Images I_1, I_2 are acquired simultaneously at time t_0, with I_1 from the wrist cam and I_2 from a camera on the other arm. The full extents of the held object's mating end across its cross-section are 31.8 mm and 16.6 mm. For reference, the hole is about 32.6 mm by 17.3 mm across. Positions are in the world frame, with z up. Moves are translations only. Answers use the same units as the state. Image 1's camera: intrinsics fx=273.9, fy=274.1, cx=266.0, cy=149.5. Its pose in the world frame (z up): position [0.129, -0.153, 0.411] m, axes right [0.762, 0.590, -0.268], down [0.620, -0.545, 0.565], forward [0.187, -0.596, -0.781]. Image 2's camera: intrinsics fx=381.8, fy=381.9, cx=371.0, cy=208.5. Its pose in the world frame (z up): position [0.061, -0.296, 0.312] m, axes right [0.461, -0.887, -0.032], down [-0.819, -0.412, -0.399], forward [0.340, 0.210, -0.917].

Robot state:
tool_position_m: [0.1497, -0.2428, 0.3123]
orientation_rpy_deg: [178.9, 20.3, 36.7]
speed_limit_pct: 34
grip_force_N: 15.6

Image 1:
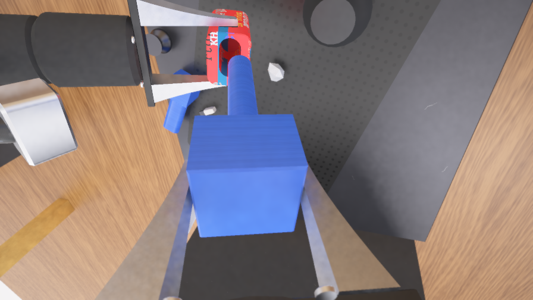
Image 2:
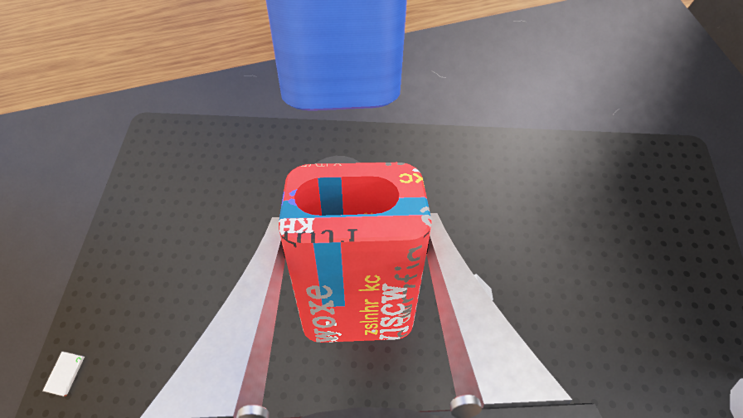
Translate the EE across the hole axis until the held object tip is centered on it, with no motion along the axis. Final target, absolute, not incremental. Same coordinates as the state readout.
[0.1439, -0.2469, 0.3150]
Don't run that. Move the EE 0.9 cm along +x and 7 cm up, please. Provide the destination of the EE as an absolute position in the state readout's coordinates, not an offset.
[0.1587, -0.2428, 0.3823]
